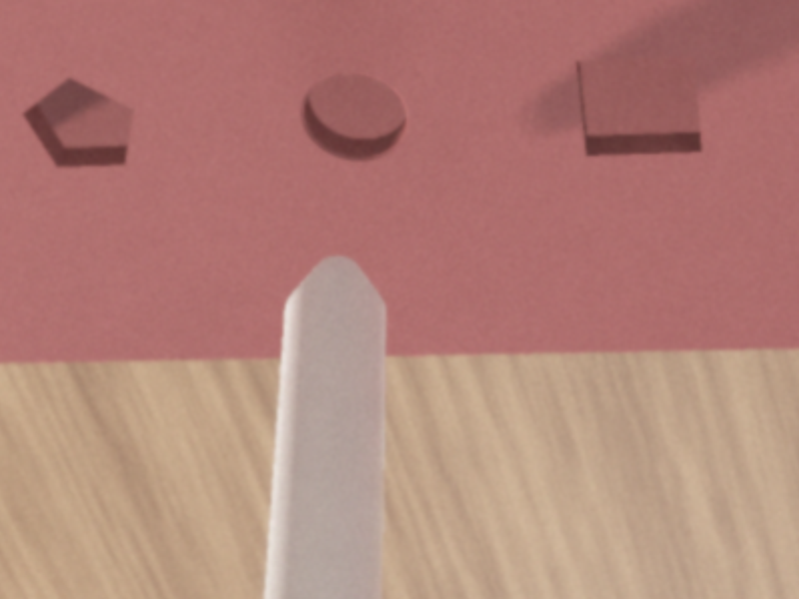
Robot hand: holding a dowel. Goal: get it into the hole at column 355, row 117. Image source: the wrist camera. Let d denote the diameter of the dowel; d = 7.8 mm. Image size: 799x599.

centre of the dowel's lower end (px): (337, 273)
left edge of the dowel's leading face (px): (314, 270)
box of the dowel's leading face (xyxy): [314, 255, 360, 291]
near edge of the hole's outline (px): (363, 76)
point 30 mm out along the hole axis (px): (298, 372)
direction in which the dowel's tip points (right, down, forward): [0.00, -0.53, 0.85]
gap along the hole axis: 8 mm
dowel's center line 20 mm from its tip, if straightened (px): (299, 453)
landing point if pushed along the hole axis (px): (351, 207)
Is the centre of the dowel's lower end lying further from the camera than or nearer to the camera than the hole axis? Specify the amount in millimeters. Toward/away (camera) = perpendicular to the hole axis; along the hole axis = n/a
9 mm further
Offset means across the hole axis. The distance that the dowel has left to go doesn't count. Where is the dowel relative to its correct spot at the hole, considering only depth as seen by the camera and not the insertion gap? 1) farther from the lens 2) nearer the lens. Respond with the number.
1
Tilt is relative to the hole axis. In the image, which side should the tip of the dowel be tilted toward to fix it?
Right
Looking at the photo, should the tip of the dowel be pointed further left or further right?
It should be pointed further right.
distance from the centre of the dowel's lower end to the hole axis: 9 mm
